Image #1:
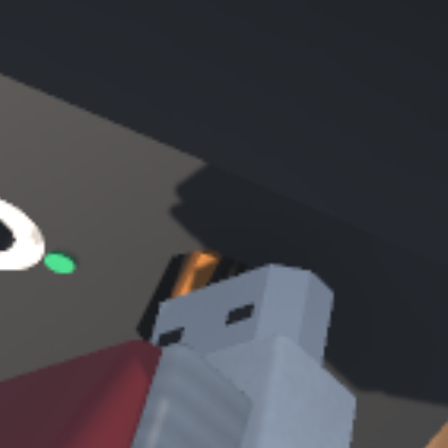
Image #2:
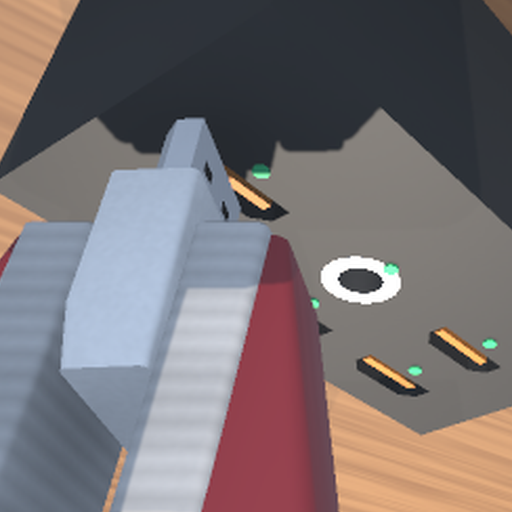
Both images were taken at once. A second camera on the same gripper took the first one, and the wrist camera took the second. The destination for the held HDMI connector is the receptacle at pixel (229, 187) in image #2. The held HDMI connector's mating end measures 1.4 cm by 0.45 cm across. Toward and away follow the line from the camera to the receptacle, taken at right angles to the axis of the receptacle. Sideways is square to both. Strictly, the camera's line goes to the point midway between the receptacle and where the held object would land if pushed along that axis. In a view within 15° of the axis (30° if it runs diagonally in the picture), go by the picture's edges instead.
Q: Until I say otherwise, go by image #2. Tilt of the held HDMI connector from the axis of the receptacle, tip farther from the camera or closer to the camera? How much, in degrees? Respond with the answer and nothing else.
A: Farther, 2°
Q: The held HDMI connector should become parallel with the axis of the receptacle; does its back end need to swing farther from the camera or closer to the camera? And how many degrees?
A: Farther, 2°
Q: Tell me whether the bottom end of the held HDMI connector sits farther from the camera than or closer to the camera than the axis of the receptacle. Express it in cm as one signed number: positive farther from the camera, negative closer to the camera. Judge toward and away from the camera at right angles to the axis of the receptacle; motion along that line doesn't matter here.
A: -0.5
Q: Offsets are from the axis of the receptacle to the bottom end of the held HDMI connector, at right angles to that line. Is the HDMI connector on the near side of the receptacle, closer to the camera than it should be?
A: Yes
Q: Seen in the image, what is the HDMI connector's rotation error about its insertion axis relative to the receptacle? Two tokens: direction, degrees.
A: clockwise 33
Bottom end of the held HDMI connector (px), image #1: (236, 299)
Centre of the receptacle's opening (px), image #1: (185, 306)
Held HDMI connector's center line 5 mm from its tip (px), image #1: (224, 352)
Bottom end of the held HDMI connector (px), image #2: (203, 165)
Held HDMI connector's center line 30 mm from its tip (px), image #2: (138, 408)
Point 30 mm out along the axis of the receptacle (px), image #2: (167, 421)
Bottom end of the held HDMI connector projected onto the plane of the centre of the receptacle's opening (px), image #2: (207, 151)
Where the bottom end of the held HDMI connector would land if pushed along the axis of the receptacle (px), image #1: (242, 279)
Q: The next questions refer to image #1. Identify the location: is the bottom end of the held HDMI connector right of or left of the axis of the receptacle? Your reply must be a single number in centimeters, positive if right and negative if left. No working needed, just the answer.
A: 0.3
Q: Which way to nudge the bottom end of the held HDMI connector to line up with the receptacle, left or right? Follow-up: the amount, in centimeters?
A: Left, 0.3 cm
